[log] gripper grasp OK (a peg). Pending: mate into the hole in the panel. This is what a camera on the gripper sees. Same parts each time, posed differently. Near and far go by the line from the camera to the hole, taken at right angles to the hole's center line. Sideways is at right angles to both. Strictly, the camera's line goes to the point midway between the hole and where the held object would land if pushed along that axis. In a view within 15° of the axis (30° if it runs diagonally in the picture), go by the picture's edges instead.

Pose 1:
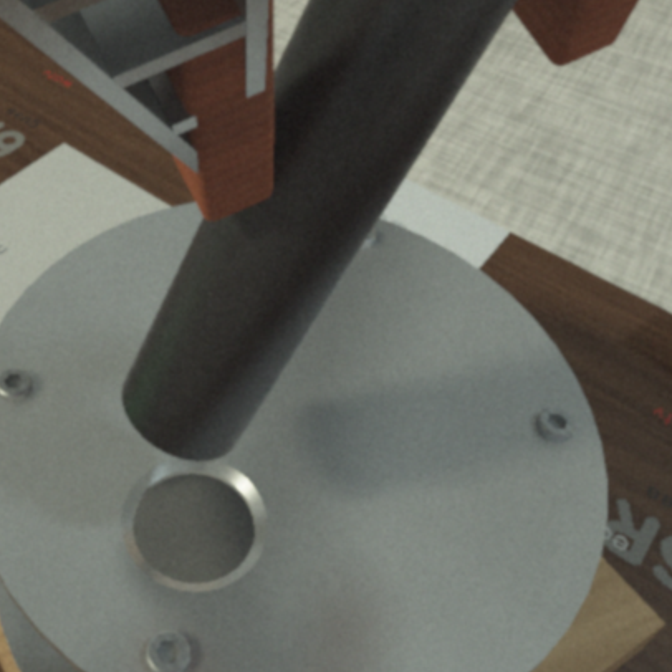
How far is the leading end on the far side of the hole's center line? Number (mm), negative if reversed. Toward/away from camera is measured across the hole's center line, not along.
6

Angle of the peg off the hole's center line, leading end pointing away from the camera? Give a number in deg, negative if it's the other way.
-7
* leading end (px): x=183, y=407

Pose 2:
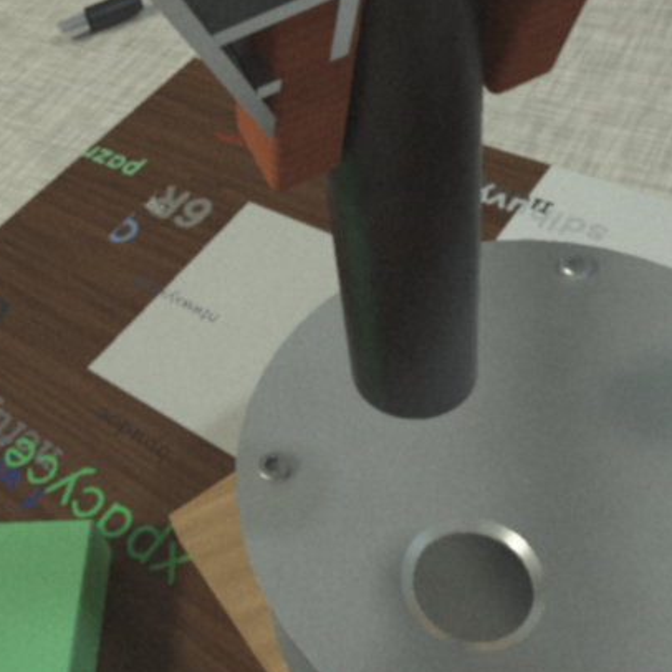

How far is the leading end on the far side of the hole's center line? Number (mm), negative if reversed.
16

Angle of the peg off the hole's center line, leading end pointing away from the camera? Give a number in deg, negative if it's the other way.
0
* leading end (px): x=413, y=367

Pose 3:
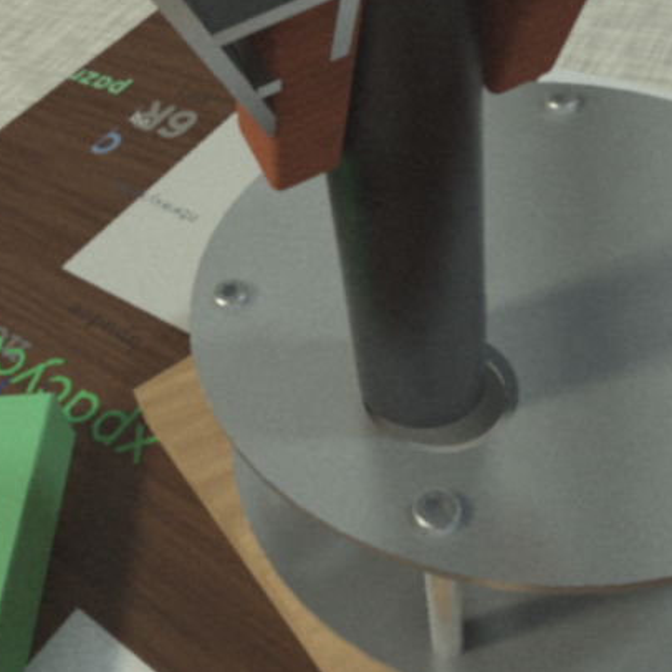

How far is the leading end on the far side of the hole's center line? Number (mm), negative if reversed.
1

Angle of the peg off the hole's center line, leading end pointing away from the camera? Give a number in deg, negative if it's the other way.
0
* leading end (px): x=421, y=376

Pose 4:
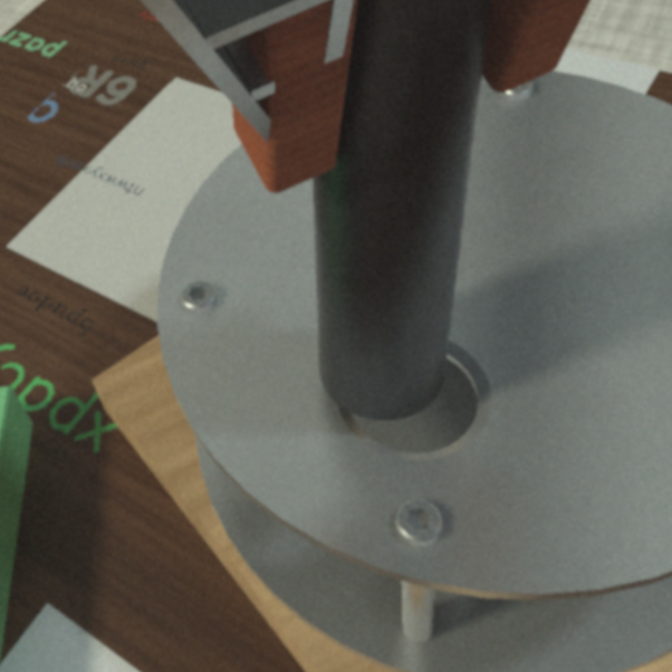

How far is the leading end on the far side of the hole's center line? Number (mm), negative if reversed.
2

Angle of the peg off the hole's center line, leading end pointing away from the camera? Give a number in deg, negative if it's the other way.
-3
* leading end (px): x=381, y=368

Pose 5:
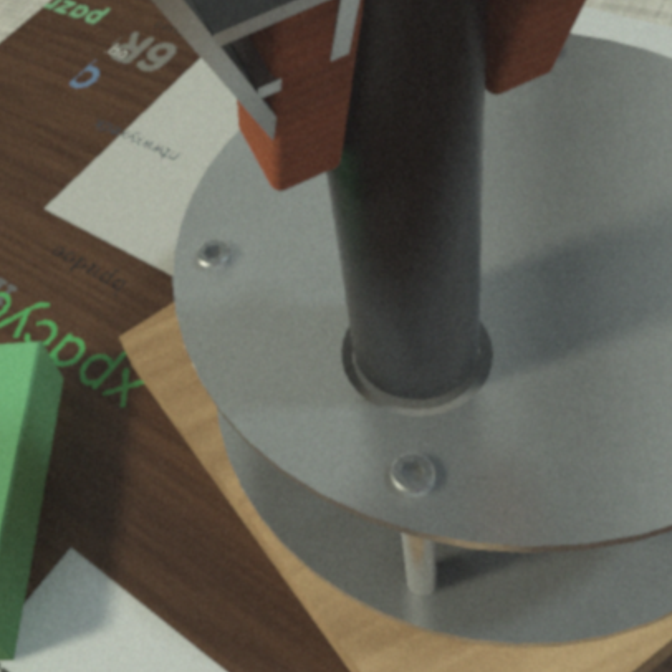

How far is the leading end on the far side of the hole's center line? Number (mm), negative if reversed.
0

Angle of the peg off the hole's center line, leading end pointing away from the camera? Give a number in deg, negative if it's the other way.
0
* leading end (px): x=415, y=346

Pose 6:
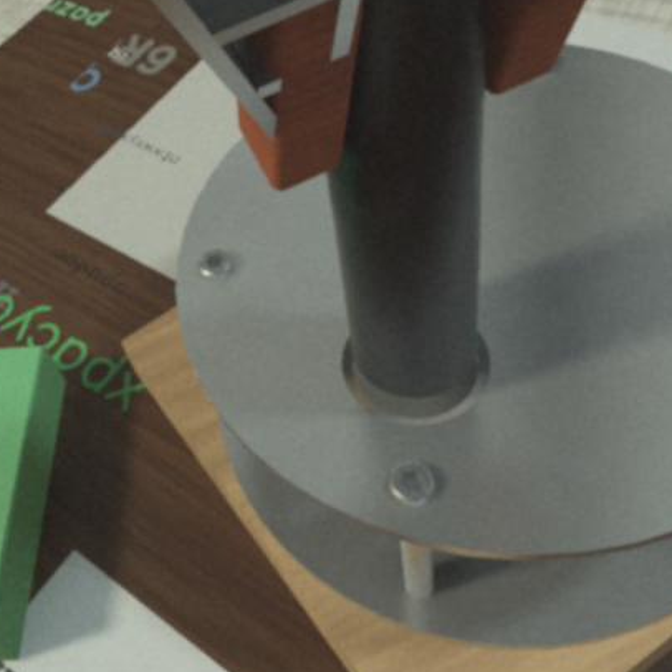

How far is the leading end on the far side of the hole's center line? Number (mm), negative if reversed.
0

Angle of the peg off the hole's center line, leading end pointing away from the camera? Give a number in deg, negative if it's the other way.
0
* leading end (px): x=413, y=345

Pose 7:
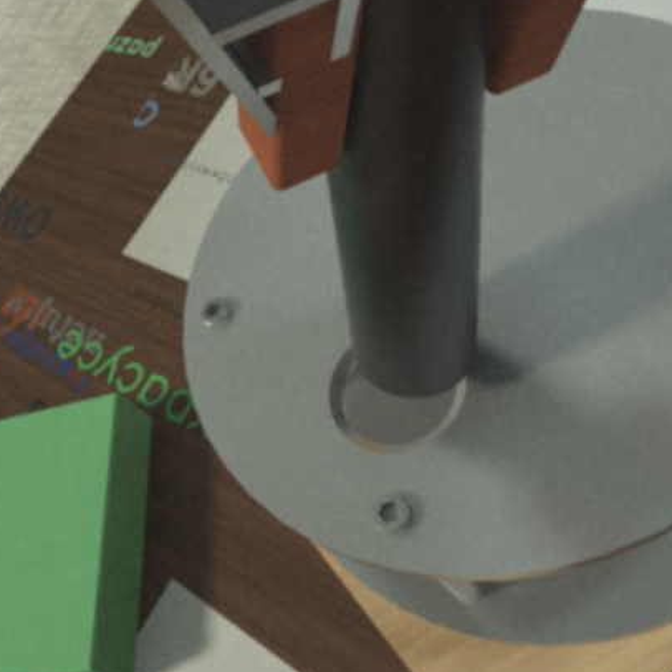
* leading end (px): x=413, y=345
